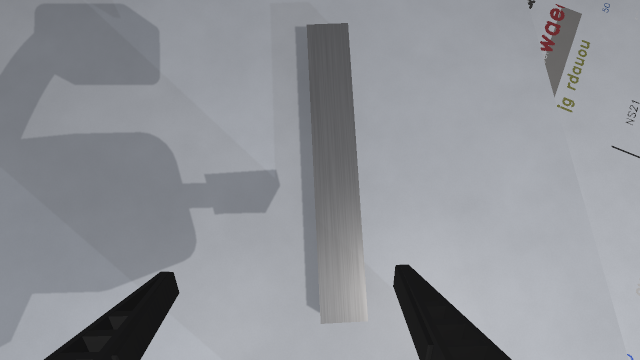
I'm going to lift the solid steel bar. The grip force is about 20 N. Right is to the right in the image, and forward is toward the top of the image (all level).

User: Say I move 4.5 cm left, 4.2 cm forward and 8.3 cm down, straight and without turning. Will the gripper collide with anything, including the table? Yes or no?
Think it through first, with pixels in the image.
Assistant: Path of the gripper's tip: [286, 278] to [229, 179]
Height above the table: 10.2 cm to 1.9 cm
Nothing is in the way.
Answer: No
